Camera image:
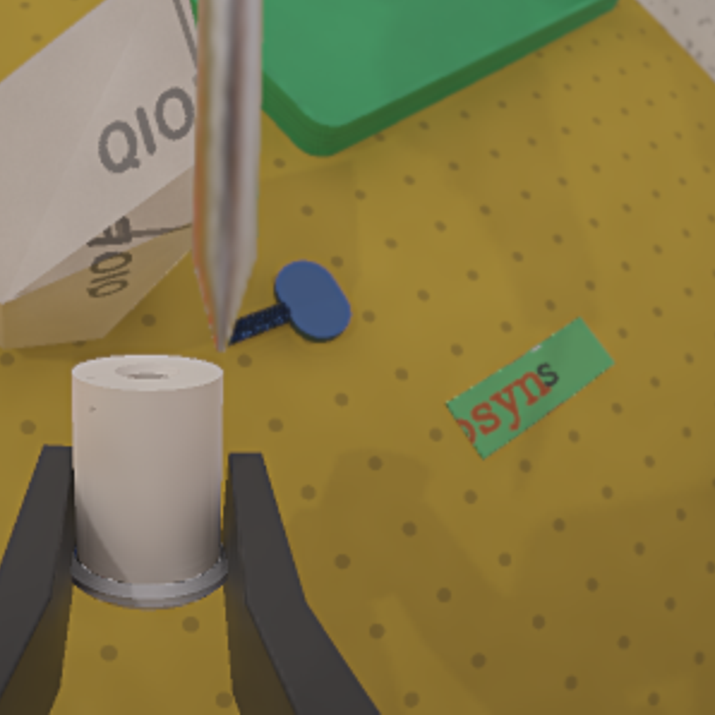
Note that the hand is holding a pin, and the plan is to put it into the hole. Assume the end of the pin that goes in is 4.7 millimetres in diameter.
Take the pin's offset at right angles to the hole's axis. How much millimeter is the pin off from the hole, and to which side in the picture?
7 mm to the right
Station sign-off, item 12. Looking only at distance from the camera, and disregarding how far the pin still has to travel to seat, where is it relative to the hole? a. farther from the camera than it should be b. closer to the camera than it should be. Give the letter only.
b
